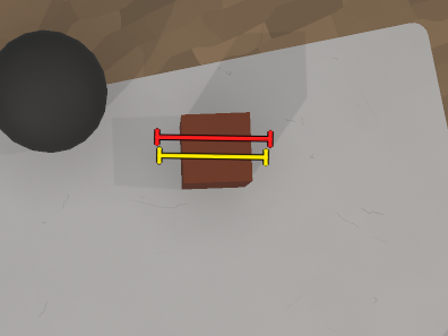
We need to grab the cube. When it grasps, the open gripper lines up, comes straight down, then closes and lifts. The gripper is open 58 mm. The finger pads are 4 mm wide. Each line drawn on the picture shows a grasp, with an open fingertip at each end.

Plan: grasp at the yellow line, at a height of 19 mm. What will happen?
It's held firmly, and lifts cleanly.
